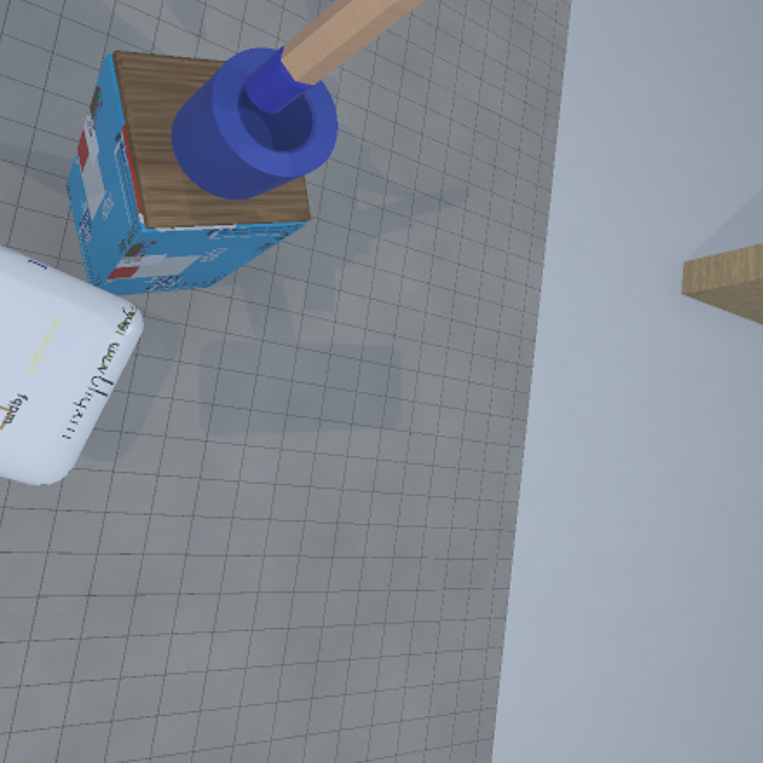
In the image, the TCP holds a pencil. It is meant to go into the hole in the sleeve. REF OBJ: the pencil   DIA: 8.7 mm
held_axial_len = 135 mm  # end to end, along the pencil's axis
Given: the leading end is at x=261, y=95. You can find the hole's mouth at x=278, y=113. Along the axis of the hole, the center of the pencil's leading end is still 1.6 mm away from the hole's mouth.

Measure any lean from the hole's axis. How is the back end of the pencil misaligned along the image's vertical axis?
Tilted up
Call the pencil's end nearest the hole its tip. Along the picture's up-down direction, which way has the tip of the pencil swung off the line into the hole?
Downward
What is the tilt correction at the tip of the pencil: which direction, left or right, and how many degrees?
Right, 15°
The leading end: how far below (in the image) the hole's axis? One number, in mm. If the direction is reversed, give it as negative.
-3
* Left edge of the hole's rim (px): x=240, y=106
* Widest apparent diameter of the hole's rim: 81 px
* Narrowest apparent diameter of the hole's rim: 65 px
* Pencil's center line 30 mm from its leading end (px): x=351, y=22
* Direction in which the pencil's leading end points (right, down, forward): [-0.79, 0.22, 0.56]
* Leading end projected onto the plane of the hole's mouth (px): x=259, y=97
